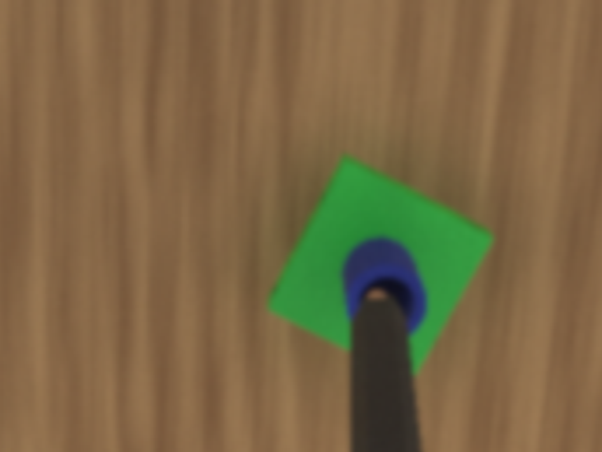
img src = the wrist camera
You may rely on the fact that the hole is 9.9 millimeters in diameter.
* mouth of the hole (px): (386, 304)
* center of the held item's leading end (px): (377, 291)
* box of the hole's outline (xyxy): [358, 276, 415, 332]
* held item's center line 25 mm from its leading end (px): (379, 338)
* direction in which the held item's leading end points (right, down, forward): [0.06, -0.42, 0.90]
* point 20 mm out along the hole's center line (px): (393, 334)
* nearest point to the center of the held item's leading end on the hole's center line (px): (387, 307)
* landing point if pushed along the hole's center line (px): (376, 289)
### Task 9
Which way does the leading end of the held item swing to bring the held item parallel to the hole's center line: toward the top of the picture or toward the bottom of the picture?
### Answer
down
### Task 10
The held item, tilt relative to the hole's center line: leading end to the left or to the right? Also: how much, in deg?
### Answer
1.9° right
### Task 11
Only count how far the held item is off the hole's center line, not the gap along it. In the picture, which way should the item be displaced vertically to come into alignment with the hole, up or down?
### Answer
Down
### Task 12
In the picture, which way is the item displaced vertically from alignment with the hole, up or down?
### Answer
Up
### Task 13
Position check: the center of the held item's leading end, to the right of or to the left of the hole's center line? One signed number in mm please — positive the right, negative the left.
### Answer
-1.9
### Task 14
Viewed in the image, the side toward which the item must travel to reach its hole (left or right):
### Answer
Right
